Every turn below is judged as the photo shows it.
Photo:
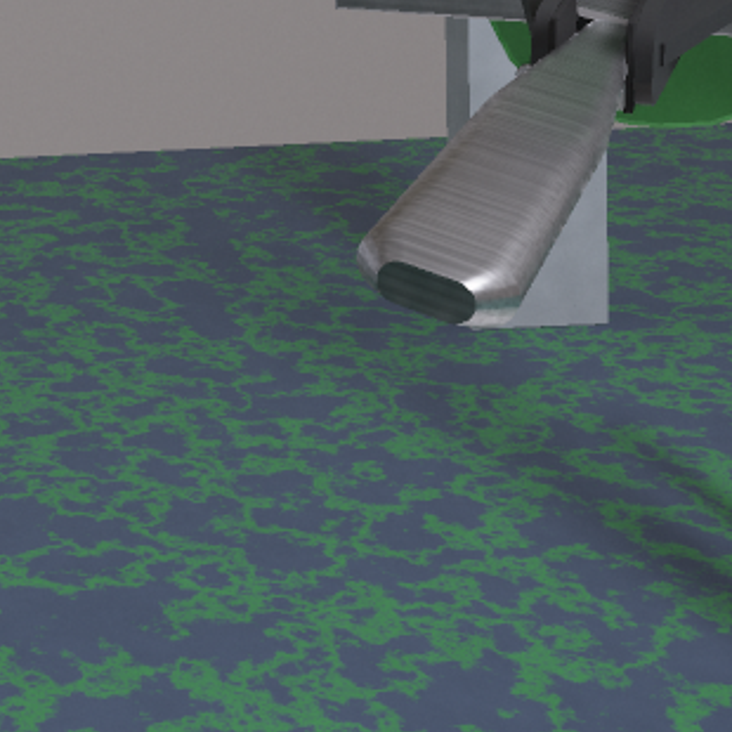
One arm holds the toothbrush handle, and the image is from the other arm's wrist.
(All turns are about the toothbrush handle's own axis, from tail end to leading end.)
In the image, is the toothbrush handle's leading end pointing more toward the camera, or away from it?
toward
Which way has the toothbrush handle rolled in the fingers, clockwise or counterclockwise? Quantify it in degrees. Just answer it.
clockwise, 13 deg
